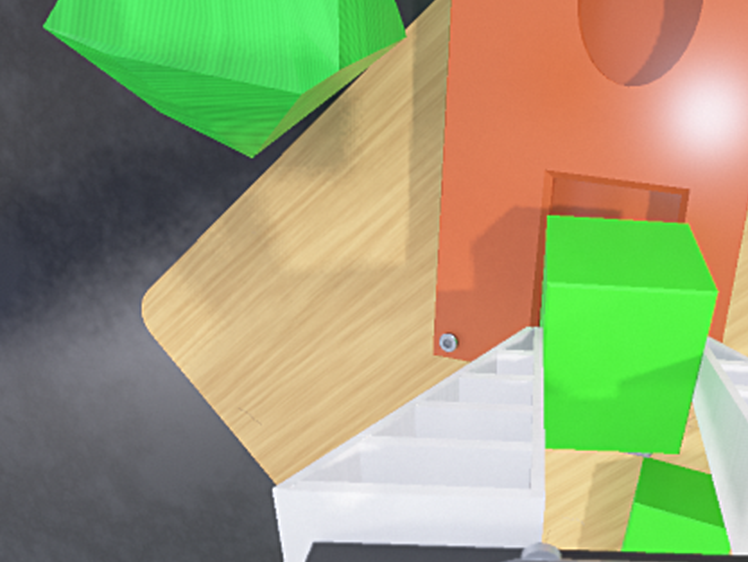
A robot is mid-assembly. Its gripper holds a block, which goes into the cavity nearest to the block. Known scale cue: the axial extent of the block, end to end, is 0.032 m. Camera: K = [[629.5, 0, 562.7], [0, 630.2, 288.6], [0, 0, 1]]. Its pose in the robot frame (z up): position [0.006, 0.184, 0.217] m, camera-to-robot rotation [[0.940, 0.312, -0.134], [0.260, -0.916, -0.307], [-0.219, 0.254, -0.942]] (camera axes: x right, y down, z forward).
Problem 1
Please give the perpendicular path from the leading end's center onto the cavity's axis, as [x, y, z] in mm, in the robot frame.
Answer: [-4.0, 3.1, 0.0]
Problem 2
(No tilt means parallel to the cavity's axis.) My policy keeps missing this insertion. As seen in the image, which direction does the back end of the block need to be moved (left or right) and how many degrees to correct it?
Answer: Left, 13 degrees
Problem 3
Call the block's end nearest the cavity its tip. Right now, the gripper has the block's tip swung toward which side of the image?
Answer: Left
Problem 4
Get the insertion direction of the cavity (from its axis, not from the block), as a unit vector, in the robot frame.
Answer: [0.00, 0.00, -1.00]
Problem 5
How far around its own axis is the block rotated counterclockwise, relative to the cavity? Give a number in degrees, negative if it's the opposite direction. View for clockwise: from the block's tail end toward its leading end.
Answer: 0
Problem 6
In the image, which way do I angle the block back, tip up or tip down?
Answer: Tip down
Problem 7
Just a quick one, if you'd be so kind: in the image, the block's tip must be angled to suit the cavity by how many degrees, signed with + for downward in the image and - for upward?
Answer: +16°
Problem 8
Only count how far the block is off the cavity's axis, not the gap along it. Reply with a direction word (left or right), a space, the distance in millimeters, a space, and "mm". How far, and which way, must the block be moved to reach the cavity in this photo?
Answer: left 3.1 mm
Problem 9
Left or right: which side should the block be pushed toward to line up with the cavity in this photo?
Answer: left
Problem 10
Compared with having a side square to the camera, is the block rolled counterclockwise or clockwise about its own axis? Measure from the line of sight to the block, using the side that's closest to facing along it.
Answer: clockwise
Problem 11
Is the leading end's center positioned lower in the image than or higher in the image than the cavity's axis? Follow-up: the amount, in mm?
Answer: lower, 4.0 mm
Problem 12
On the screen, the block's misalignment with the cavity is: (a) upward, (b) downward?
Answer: (b) downward
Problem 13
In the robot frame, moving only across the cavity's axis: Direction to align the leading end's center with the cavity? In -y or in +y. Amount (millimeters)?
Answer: +y, 3.1 mm
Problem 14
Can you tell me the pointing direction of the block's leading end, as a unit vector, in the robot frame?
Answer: [-0.29, 0.21, -0.93]
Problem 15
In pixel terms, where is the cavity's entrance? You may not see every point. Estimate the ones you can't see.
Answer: [604, 270]
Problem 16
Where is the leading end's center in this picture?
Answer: [607, 297]
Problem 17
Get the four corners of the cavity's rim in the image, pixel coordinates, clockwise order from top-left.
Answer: [551, 178], [681, 195], [655, 358], [535, 336]
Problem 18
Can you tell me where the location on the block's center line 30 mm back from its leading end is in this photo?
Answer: [618, 371]
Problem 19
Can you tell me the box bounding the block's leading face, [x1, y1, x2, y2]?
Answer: [539, 216, 684, 367]
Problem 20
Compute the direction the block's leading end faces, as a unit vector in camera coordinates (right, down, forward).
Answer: [-0.02, -0.52, 0.85]
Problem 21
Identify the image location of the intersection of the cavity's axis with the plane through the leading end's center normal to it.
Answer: [596, 281]
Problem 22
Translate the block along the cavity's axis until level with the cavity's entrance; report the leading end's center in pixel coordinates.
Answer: [614, 284]
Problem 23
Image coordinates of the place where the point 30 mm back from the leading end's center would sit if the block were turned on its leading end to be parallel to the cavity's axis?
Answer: [586, 335]
